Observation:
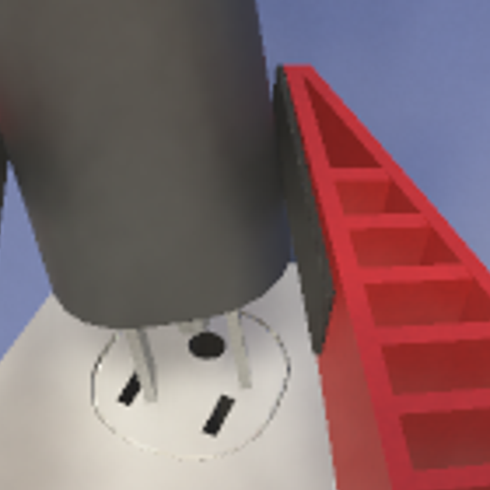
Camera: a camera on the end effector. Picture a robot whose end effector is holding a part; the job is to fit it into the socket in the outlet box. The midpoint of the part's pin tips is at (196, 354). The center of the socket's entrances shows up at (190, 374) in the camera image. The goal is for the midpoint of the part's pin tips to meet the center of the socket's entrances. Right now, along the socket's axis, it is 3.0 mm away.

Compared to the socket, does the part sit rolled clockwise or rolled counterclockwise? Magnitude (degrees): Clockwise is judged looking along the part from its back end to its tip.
counterclockwise, 26°
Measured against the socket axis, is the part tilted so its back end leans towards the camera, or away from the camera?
away
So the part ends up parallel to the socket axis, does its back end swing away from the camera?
no
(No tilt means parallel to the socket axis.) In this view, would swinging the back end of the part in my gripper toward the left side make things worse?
Yes
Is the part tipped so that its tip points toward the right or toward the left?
Its tip points toward the right.
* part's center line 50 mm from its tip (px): (122, 38)
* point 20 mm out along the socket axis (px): (193, 276)
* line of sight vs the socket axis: 39°
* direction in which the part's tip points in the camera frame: [0.21, 0.86, 0.47]
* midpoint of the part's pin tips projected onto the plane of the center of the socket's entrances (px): (195, 368)
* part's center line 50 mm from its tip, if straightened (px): (205, 50)
